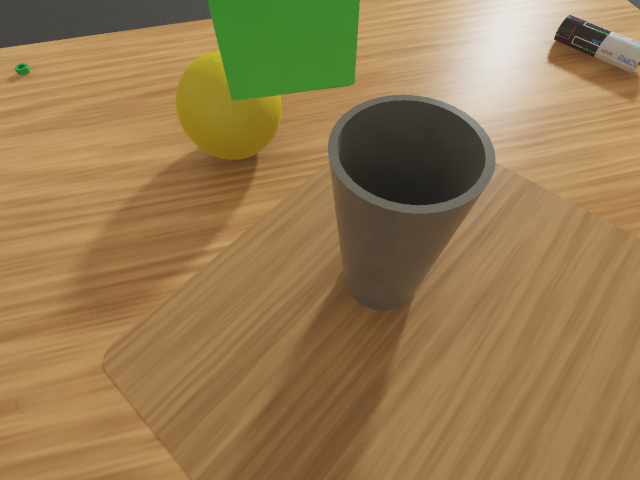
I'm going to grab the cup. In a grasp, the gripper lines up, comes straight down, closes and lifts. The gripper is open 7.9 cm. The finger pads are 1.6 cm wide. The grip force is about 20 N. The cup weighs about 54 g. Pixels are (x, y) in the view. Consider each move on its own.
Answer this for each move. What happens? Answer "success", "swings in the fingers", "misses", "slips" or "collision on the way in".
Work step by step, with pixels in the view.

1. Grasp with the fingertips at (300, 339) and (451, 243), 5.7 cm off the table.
Way in: a finger hits the cup at (490, 149).
Answer: collision on the way in

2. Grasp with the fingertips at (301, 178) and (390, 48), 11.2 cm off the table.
Way in: clear.
Between the pads: nothing. They close 1.0 cm short of it.
Answer: misses

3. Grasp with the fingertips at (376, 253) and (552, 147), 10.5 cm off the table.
Way in: clear.
Between the pads: nothing. They close 0.3 cm short of it.
Answer: misses
